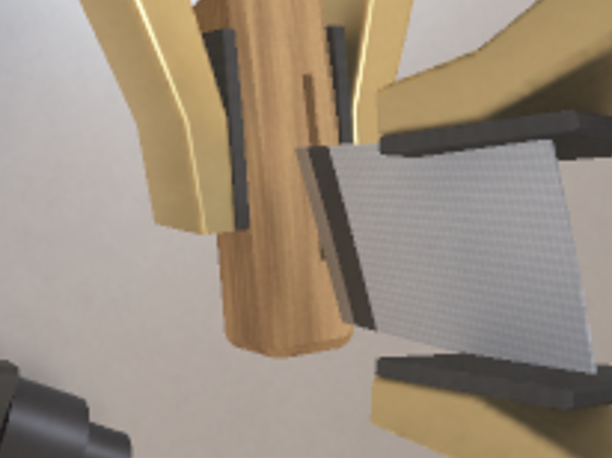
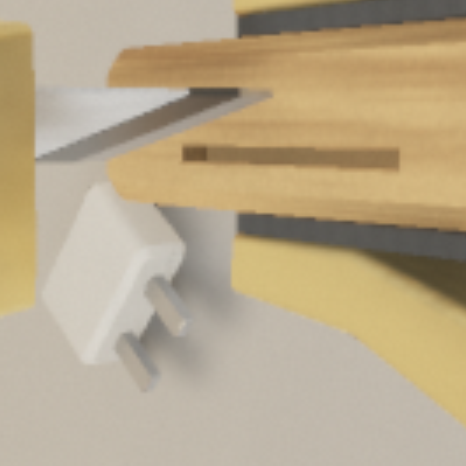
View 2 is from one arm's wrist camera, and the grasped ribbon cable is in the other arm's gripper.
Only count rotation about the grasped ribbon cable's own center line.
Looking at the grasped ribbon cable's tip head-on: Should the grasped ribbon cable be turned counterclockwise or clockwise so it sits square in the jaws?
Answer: counterclockwise
